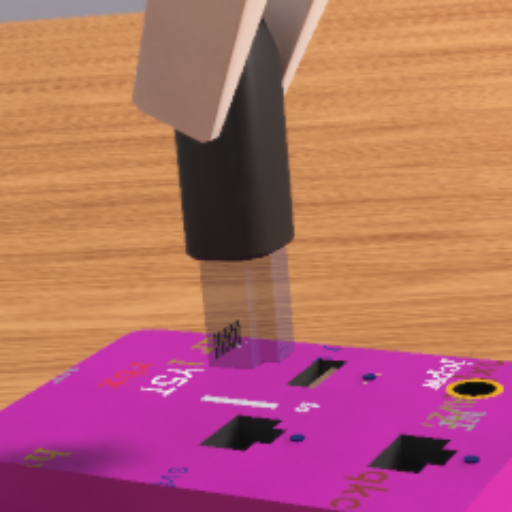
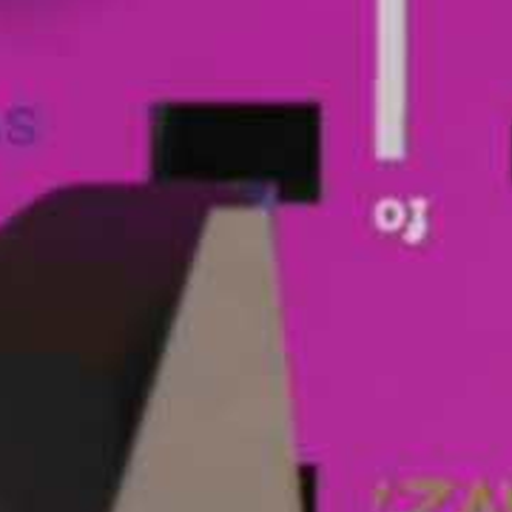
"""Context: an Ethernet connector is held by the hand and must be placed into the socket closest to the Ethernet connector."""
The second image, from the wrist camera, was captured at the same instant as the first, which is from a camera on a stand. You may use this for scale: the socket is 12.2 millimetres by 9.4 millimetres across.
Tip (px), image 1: (250, 356)
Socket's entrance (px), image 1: (241, 432)
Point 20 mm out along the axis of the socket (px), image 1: (231, 294)
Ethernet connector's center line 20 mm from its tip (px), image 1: (237, 211)
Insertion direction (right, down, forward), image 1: [0.08, 0.94, 0.33]
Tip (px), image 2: (185, 233)
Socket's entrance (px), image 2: (234, 153)
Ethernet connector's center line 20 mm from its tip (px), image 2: (120, 307)
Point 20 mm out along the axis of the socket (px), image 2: (174, 219)
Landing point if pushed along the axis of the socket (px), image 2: (219, 193)
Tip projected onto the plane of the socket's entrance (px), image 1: (255, 437)
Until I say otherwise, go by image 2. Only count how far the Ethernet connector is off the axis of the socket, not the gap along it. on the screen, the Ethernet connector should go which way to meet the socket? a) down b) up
b
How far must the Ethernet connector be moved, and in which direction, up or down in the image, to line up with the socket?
2.7 mm up
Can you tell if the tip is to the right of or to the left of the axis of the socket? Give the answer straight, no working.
Left
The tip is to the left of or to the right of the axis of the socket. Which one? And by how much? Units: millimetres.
1.0 mm left
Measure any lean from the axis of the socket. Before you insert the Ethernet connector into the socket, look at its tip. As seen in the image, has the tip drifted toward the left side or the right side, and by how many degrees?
The left side, 2 degrees
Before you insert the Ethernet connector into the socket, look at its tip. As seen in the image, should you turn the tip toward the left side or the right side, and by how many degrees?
The right side, 2 degrees
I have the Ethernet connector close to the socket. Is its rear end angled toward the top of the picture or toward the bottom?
Top
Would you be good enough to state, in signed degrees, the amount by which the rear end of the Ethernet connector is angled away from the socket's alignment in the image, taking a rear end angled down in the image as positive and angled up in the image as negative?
-2°
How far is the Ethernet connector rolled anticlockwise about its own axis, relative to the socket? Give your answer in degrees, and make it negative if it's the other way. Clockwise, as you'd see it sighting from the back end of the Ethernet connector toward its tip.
0
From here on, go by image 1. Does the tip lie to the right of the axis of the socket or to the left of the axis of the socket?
Right
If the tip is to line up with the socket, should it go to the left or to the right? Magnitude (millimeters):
2.0 mm left
